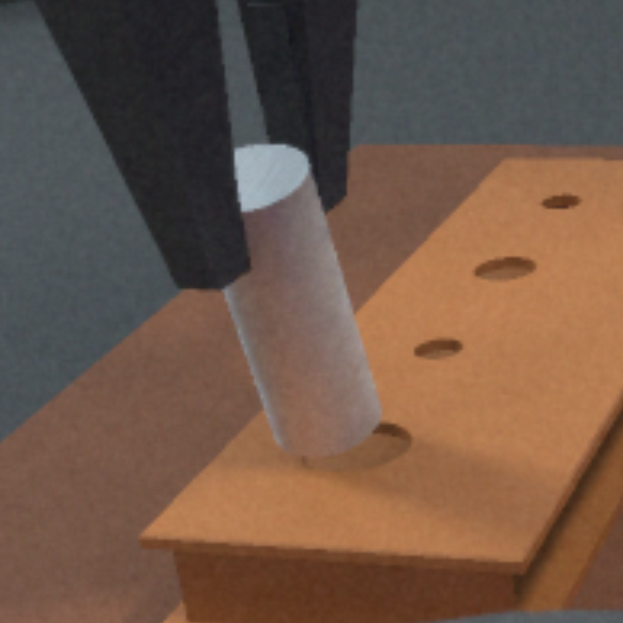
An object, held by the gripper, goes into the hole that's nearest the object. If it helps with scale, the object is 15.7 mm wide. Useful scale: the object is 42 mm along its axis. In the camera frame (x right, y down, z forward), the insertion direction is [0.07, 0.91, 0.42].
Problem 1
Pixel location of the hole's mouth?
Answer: (357, 446)
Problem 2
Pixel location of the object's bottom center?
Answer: (327, 420)
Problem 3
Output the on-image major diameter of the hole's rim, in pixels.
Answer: 111 px
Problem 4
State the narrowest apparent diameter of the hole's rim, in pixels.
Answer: 48 px
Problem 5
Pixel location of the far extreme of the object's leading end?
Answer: (321, 387)
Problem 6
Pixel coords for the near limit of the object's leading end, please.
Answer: (334, 454)
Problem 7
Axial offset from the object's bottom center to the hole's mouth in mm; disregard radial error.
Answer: 4 mm
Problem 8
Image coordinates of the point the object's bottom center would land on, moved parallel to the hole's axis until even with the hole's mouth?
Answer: (332, 447)
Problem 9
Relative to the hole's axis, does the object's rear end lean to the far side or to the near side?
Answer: near side
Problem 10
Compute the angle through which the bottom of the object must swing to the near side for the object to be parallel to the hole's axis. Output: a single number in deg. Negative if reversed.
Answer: 14
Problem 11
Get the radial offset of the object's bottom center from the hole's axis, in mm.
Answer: 4 mm
